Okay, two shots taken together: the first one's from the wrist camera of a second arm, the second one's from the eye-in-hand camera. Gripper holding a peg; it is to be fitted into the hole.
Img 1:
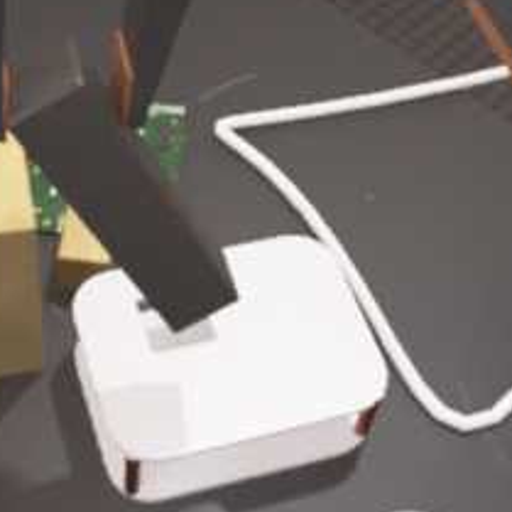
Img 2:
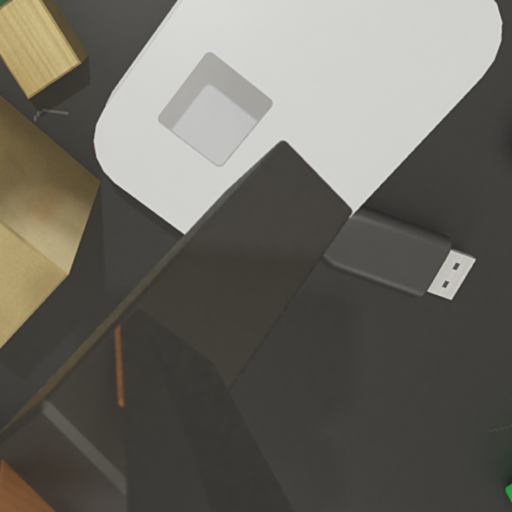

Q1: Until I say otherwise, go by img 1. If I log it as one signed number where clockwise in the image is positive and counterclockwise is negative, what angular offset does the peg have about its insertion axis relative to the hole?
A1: 3°
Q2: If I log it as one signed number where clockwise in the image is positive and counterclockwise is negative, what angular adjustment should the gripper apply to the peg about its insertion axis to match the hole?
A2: -3°
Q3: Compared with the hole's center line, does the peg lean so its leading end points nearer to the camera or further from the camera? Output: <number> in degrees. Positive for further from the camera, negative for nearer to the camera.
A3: -2
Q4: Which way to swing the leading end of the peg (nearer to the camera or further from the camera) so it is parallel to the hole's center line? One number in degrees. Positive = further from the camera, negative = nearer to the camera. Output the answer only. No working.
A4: 2
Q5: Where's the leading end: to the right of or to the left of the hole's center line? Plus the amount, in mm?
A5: Right, 6.6 mm
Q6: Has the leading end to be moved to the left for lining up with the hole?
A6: Yes
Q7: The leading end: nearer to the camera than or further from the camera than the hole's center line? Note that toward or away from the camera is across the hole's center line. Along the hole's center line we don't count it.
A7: Nearer
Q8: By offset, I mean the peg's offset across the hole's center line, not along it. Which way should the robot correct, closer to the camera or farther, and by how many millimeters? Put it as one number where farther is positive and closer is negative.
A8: +16.9 mm
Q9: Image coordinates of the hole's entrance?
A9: (175, 319)
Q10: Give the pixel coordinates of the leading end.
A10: (201, 294)
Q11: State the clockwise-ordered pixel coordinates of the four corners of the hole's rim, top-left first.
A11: (133, 299), (197, 285), (218, 339), (152, 354)
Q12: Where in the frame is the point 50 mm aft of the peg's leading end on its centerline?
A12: (110, 175)
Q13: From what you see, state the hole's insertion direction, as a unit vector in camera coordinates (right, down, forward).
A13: [-0.10, 0.65, 0.75]
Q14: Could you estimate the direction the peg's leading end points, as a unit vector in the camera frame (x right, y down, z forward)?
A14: [0.43, 0.64, 0.64]
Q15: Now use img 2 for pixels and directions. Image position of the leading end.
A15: (287, 199)
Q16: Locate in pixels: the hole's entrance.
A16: (214, 111)
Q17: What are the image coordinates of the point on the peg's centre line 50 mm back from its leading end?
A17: (174, 338)
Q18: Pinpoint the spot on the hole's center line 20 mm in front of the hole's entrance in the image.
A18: (218, 128)
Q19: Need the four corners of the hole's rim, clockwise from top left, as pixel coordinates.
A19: (208, 49), (275, 102), (220, 169), (155, 119)
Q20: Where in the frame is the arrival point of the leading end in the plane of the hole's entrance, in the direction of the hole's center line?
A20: (269, 155)
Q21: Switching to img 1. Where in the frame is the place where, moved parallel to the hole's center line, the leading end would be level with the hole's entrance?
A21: (191, 367)
